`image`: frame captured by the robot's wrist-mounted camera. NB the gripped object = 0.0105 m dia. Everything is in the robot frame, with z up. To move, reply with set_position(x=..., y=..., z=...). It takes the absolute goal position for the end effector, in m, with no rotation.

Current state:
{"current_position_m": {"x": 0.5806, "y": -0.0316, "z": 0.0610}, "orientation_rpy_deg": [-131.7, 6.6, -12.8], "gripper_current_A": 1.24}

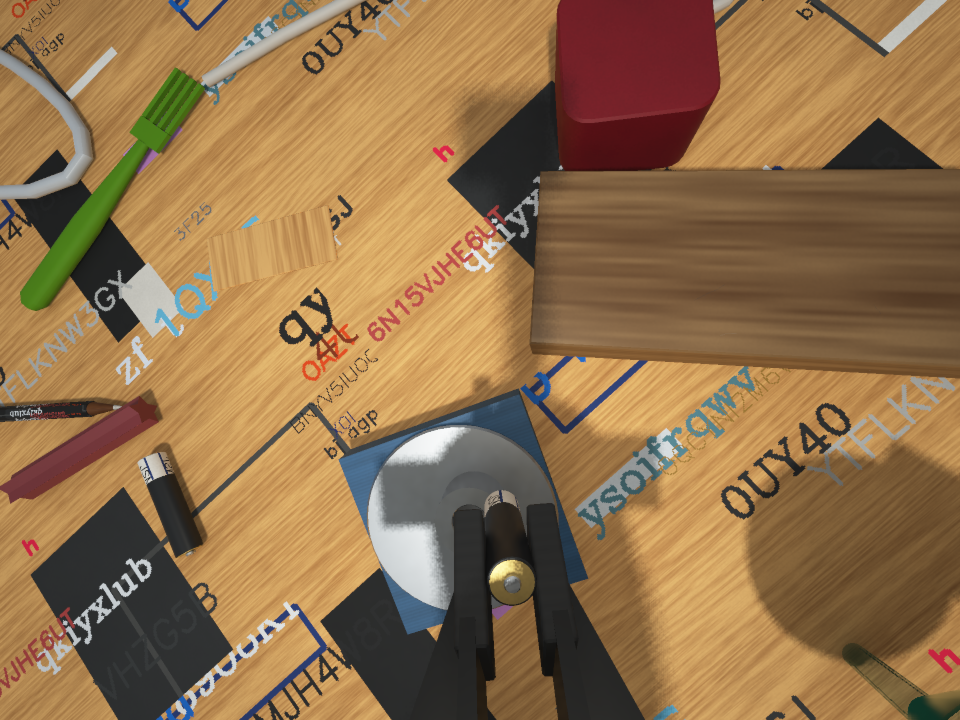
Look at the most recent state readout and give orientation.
[-131.7, 6.6, -12.8]
